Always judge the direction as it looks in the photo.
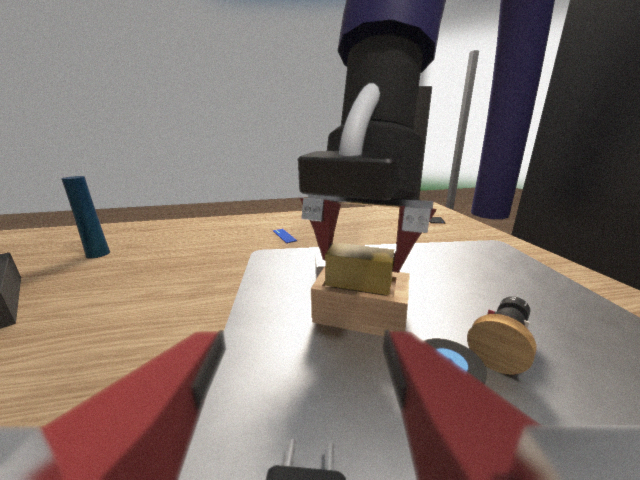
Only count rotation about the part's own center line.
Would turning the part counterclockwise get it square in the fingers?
no

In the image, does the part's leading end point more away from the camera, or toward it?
away
